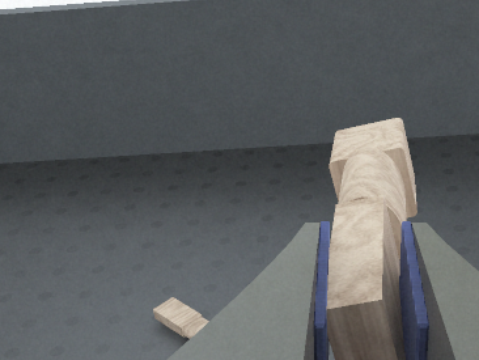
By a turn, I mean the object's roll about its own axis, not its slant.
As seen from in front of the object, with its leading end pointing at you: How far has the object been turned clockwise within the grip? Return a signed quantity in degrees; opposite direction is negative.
+13.7
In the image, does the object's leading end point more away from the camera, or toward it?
Away
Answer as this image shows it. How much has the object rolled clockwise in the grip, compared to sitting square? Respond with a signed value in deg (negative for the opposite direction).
-13.7
